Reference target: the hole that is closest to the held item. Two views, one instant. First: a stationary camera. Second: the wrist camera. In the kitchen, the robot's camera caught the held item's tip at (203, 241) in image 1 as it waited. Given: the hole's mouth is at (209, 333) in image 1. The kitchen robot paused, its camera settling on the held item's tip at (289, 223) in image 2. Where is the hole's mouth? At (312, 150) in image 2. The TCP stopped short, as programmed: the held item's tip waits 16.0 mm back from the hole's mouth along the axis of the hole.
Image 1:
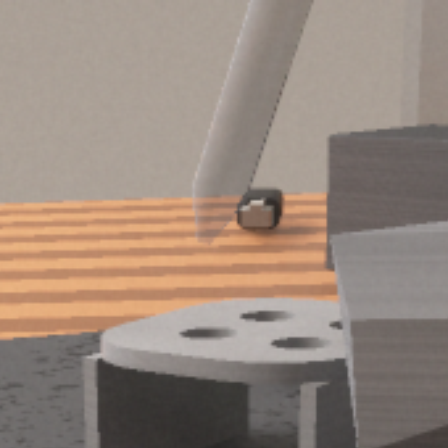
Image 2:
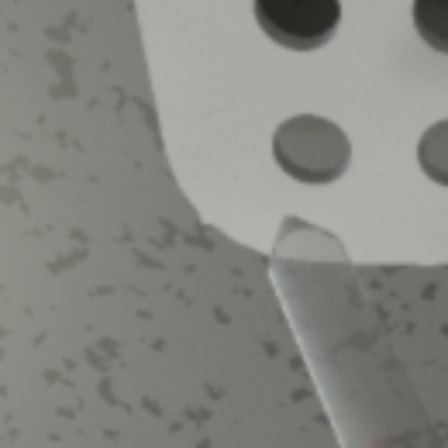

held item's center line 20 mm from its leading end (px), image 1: (239, 130)
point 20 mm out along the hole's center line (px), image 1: (209, 217)
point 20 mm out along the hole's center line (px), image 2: (294, 241)
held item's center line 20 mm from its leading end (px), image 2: (334, 320)
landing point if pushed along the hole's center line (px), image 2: (304, 151)
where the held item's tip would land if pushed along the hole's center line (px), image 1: (203, 332)
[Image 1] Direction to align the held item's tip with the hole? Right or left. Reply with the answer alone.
right
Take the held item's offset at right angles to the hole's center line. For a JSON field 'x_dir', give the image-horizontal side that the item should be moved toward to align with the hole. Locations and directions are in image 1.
right
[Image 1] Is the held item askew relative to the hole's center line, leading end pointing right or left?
left
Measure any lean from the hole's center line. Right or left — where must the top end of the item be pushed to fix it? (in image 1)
It must be pushed to the left.
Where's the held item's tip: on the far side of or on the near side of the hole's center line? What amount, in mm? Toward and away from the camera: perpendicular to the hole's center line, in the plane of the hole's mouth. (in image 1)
far side, 0.5 mm
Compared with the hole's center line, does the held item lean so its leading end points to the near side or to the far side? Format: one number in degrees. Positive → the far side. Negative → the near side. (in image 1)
12
